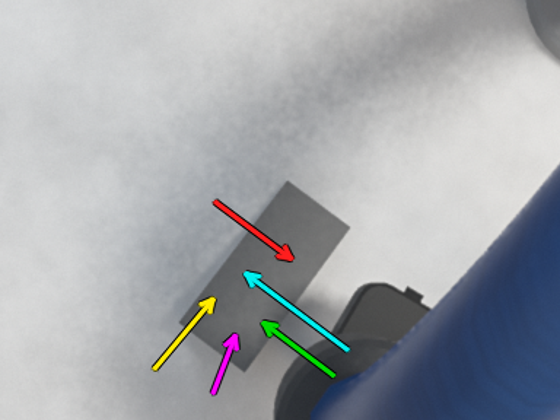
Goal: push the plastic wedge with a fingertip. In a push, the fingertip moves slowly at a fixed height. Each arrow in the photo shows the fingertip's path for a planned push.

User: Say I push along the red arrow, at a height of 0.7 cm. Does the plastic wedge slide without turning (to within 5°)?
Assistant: No.
